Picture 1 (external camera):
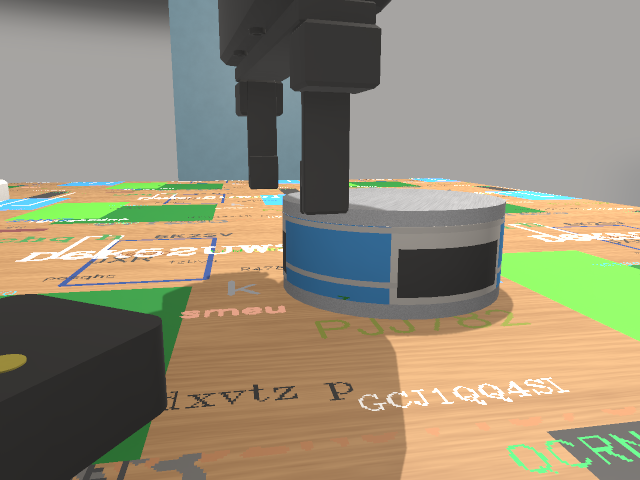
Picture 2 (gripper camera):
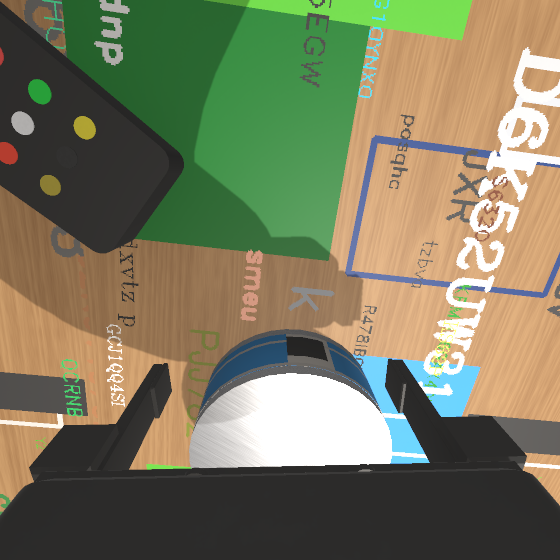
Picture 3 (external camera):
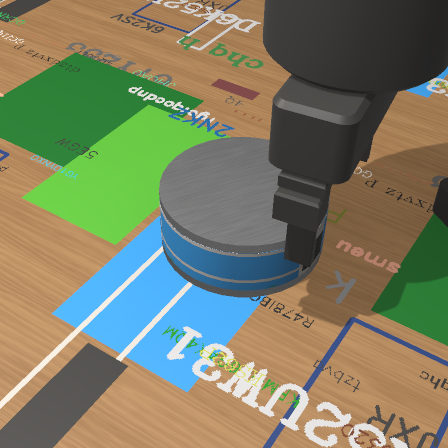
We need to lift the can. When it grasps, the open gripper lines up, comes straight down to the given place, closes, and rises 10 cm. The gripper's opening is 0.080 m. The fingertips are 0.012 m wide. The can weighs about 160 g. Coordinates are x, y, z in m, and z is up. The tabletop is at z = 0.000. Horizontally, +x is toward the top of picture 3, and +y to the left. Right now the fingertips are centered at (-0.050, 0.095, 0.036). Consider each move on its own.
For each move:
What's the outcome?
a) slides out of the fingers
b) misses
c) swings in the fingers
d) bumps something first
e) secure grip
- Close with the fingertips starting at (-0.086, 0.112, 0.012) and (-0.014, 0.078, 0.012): a
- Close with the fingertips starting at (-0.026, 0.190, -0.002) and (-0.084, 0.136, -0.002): d
